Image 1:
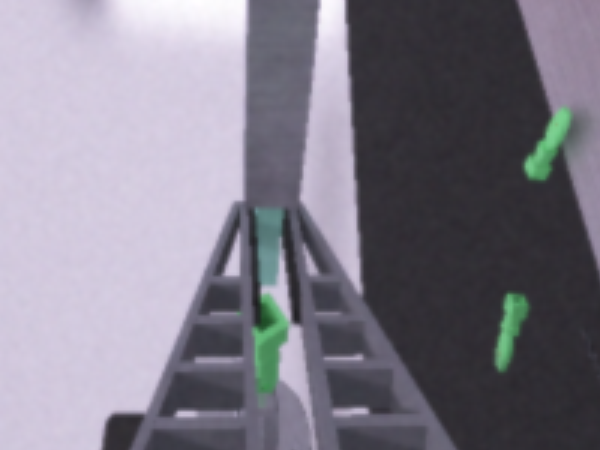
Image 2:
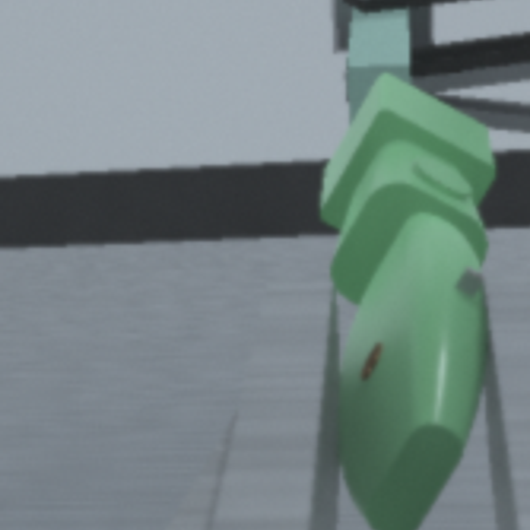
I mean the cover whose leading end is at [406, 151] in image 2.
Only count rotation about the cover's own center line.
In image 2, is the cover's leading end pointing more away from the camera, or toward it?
Away
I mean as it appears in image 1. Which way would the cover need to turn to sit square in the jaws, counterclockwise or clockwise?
Clockwise
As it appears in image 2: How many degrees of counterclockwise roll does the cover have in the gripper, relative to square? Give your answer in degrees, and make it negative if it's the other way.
-31.2
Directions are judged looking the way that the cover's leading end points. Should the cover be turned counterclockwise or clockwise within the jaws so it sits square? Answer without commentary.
Counterclockwise
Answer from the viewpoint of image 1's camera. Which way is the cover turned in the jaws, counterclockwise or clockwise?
Counterclockwise
